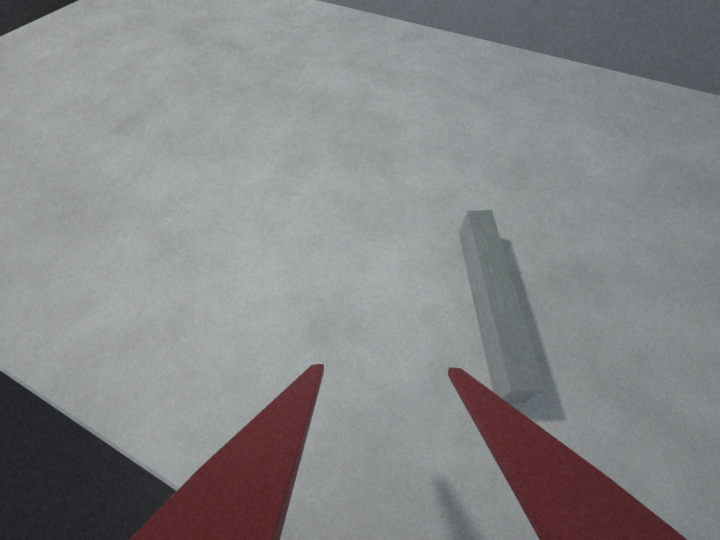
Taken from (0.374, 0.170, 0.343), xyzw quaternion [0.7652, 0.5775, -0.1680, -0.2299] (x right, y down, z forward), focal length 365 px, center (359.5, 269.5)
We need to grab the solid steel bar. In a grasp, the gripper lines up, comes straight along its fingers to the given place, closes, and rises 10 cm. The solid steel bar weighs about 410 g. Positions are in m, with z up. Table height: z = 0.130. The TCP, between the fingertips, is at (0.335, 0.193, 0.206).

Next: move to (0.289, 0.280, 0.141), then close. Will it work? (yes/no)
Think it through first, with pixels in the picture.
Open fingertips: (450, 296) and (524, 298)
Their height above the table: 0.011 m
Way in: clear.
The fingers overlap it by 0.020 m from their tips.
Width at the pads: 0.017 m
Once gripped, the pads press on it head-on.
Weight: about 410 g
Center of mass: (493, 296)
The pads can hold that.
Answer: yes

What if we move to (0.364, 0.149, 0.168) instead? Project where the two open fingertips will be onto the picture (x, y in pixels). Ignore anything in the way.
(240, 496) and (356, 499)
